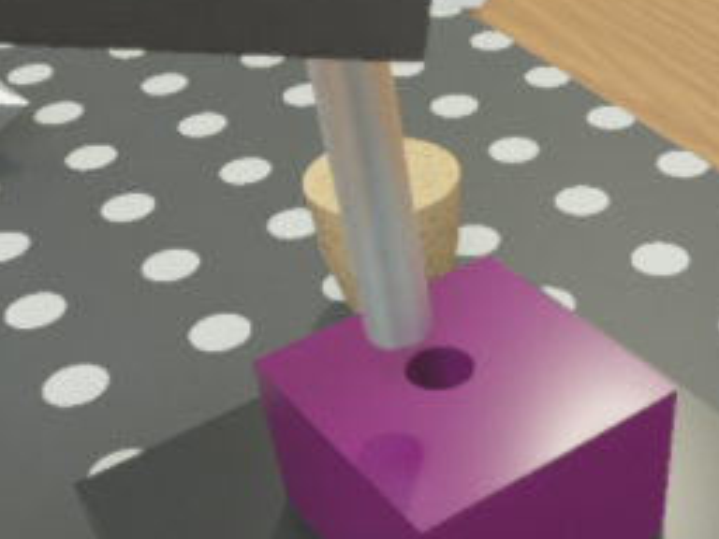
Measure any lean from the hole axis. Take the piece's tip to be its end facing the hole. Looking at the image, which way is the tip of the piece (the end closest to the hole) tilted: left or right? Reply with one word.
right
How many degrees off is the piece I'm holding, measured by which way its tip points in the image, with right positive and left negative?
3°
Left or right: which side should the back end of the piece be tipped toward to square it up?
Right
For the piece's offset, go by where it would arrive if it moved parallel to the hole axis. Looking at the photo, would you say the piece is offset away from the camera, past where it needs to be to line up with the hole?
No
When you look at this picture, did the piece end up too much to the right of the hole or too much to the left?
left
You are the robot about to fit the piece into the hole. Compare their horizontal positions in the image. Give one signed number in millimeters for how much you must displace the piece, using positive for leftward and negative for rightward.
-5.1 mm
